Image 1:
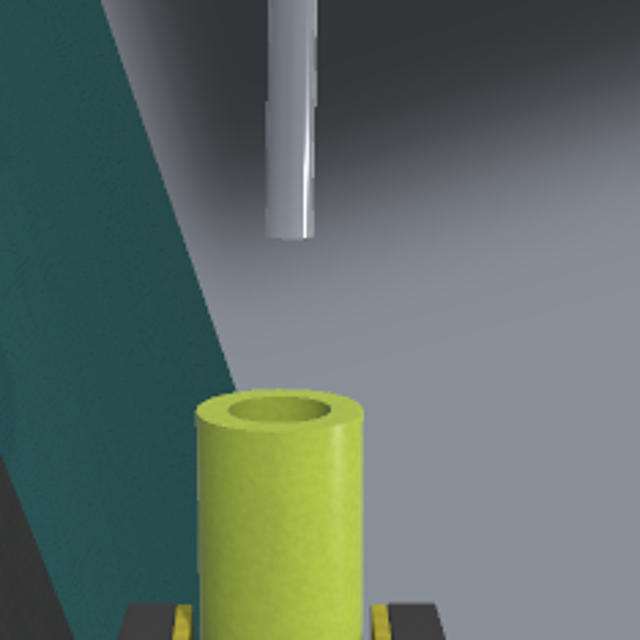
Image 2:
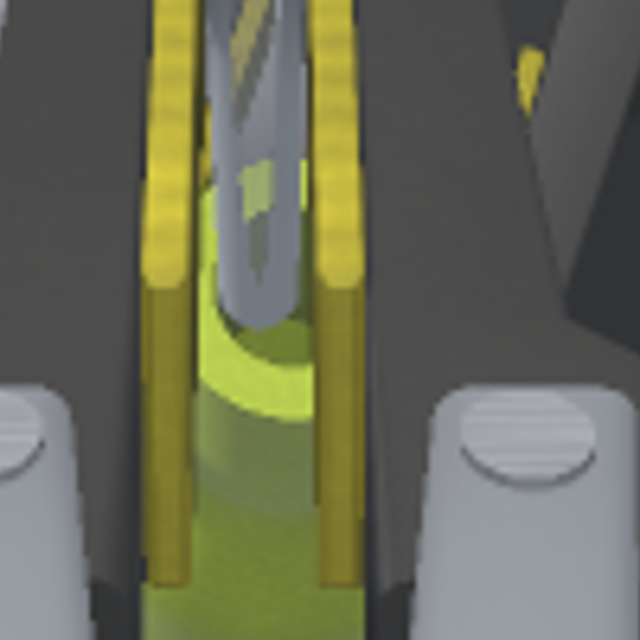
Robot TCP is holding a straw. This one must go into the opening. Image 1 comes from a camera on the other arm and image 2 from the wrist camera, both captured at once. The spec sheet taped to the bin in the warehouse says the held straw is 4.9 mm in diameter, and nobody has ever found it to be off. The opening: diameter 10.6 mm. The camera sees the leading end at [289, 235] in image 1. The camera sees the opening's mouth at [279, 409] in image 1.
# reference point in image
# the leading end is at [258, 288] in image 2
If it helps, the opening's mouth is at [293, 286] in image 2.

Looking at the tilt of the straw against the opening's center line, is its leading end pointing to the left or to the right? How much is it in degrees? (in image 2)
right, 1°
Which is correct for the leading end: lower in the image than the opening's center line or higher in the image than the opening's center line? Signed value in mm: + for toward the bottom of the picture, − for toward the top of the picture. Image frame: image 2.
5
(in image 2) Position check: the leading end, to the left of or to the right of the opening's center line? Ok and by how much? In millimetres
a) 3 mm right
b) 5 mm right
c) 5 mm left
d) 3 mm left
d
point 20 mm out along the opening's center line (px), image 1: [278, 214]
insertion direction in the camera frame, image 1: [0.00, 0.98, 0.22]
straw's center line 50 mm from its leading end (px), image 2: [255, 23]
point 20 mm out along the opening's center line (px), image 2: [302, 201]
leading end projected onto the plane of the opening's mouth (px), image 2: [253, 356]
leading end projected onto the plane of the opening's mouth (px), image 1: [289, 396]
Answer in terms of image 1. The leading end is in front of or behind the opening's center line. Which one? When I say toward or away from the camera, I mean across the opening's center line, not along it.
behind
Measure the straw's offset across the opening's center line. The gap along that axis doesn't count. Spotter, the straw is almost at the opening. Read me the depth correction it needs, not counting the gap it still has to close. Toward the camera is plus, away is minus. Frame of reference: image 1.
+5 mm
